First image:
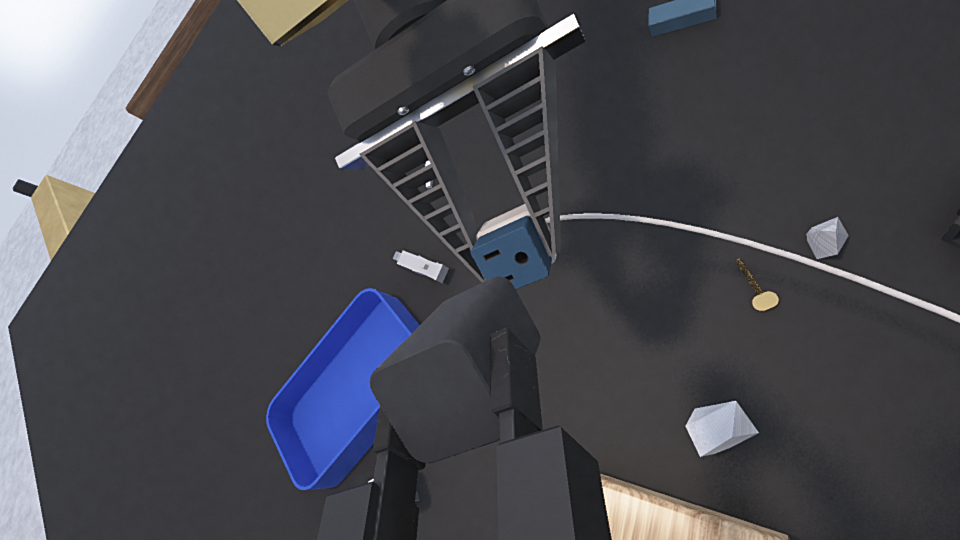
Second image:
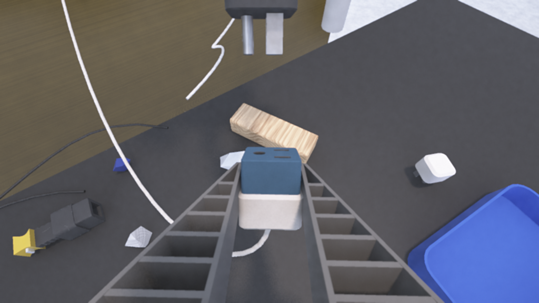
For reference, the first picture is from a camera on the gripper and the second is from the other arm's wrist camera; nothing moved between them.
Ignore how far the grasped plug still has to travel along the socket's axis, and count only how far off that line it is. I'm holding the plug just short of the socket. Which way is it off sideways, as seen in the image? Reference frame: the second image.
Left.

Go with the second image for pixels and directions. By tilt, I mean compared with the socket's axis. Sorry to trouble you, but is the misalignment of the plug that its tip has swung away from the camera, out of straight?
Yes
